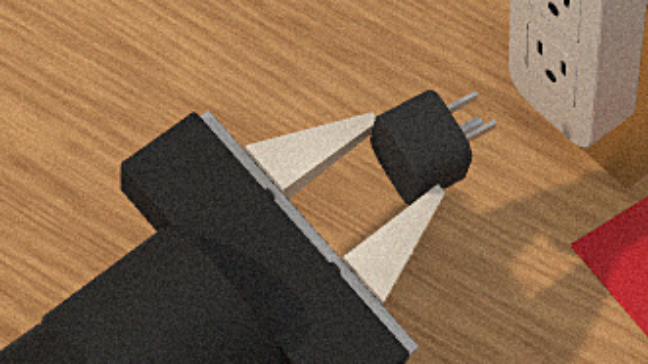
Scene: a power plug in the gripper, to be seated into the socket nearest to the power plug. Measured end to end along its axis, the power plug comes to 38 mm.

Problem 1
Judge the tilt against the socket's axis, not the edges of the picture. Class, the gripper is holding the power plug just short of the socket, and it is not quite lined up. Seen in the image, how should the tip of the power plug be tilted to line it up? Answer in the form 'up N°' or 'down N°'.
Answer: up 8°
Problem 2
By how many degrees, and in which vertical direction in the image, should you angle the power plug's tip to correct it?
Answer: 8° up
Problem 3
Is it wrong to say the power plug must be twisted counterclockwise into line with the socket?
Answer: No
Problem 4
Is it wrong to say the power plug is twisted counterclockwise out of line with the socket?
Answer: Yes
